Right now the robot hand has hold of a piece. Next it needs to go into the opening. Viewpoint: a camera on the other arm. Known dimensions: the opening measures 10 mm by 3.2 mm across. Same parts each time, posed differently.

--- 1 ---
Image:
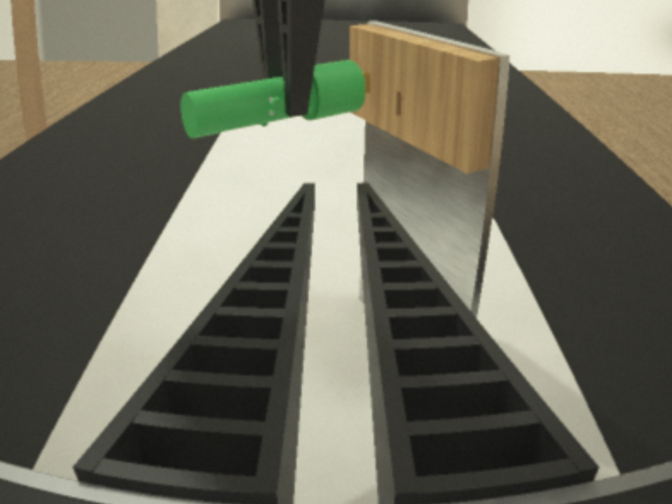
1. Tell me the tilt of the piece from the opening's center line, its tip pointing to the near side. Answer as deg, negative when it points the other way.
-7
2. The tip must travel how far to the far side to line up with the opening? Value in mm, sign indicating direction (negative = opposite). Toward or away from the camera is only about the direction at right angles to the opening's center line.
+3.2
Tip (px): (368, 82)

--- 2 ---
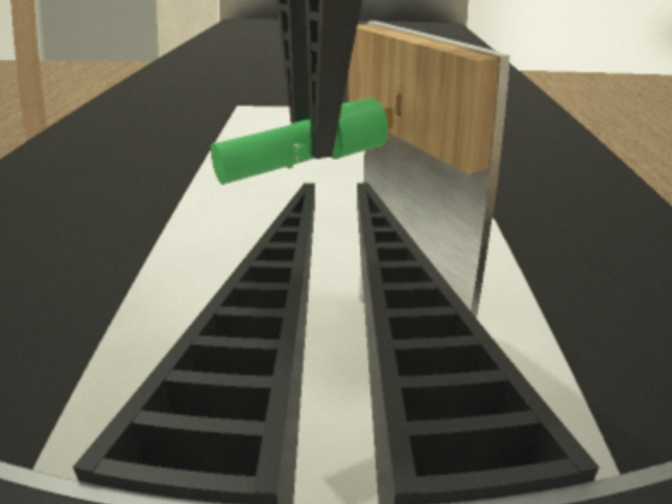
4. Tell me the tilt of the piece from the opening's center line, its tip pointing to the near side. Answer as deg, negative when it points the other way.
-2
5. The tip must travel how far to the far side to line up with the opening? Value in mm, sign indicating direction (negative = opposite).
+0.5
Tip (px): (391, 117)

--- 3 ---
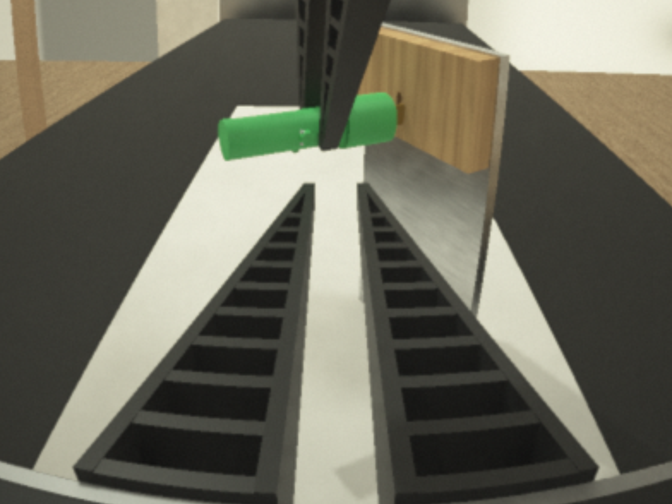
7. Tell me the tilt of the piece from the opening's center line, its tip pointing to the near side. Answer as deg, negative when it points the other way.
+2
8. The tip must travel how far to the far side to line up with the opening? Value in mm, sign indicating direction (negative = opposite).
+2.5
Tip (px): (403, 114)

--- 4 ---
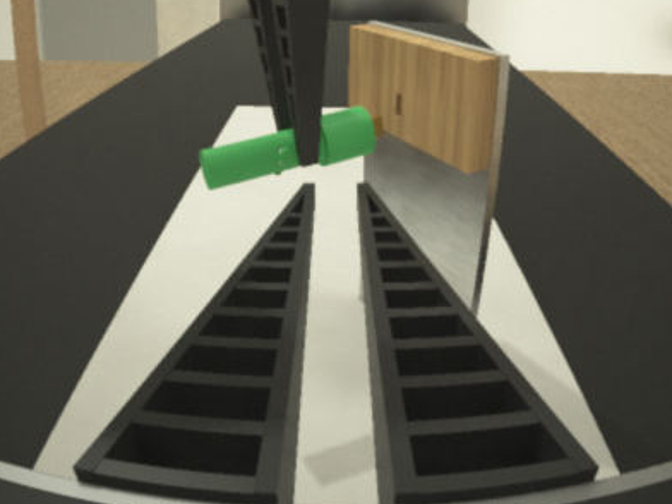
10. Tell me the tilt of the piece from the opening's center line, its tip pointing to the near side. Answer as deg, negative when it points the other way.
+3
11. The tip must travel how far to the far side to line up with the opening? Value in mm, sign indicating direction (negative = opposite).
-4.2
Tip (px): (381, 125)

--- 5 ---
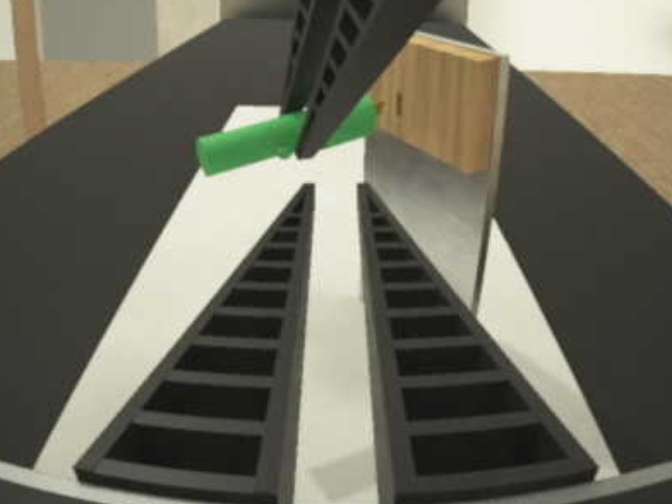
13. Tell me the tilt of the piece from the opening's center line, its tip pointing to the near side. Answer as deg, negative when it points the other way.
+2
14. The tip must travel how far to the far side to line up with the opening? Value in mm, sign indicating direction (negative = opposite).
-0.1
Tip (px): (381, 107)

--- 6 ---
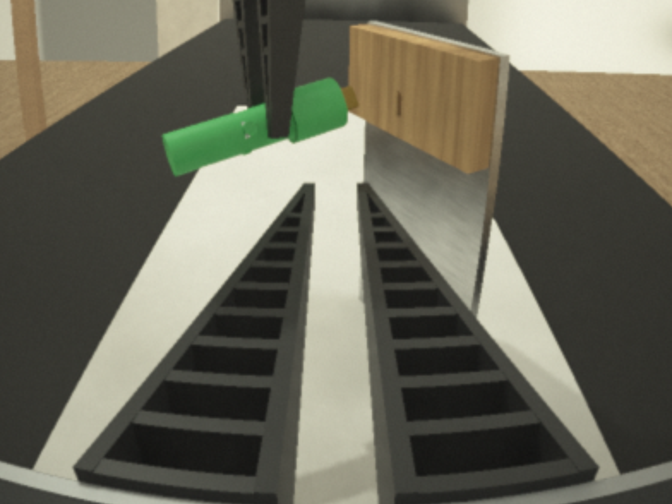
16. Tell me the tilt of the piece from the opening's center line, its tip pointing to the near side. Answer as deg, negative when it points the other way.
+3
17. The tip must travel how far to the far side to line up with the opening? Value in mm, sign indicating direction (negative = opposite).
+1.3
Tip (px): (354, 96)

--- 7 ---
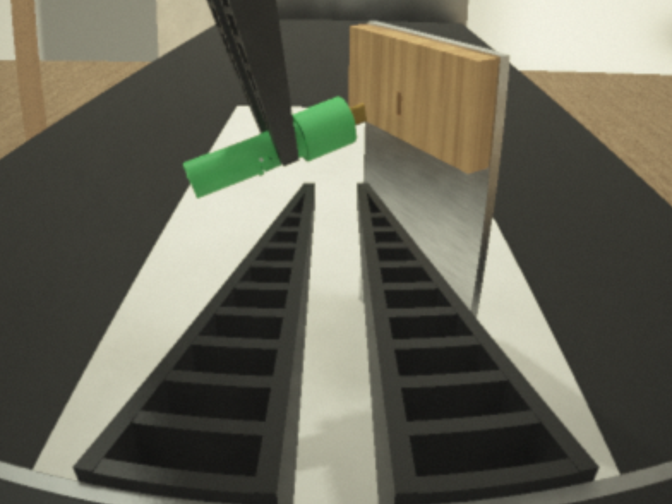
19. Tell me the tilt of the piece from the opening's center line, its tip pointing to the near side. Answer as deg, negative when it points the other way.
+9
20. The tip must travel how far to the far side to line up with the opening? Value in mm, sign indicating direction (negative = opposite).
-5.2
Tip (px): (364, 112)

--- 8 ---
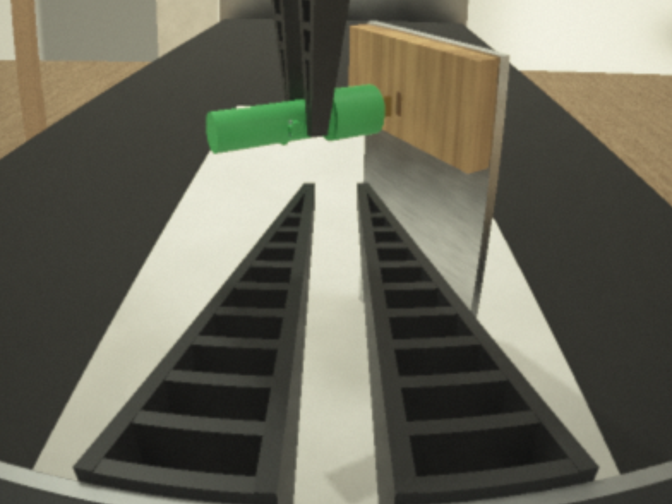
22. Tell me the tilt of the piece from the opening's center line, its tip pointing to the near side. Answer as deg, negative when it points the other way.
0
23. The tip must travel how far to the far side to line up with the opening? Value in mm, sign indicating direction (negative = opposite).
0.0
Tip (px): (390, 106)
